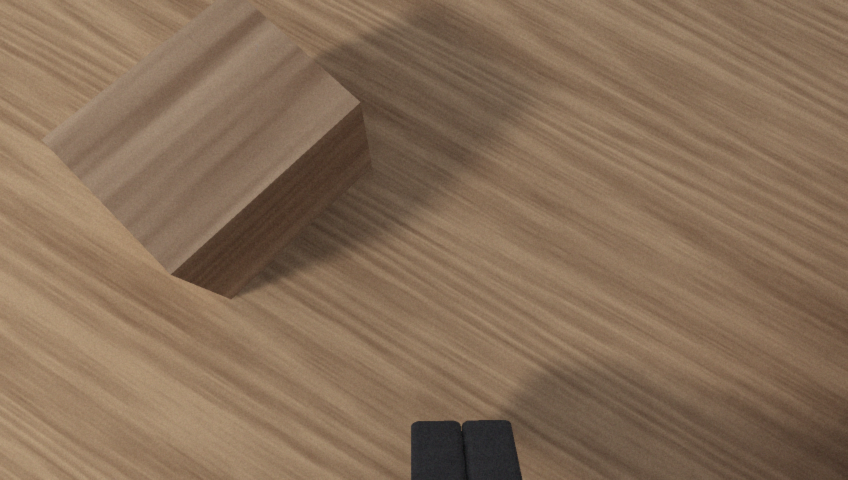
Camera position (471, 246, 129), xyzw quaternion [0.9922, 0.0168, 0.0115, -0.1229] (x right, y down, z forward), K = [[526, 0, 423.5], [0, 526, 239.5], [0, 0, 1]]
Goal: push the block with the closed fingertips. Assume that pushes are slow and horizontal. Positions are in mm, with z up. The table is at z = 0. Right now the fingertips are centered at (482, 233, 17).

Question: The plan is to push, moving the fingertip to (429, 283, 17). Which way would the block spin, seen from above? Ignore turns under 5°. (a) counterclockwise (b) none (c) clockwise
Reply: c
